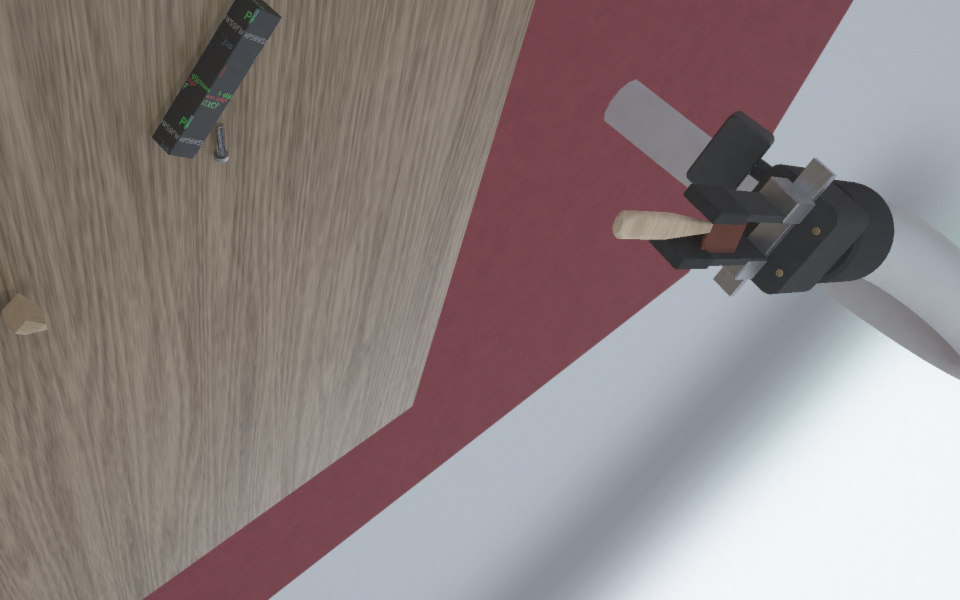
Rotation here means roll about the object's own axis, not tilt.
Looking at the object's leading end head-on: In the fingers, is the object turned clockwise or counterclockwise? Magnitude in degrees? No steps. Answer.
17° counterclockwise
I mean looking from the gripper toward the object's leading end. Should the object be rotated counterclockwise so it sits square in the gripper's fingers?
Yes
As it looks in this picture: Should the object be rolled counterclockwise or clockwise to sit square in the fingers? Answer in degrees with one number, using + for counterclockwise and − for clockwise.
-17
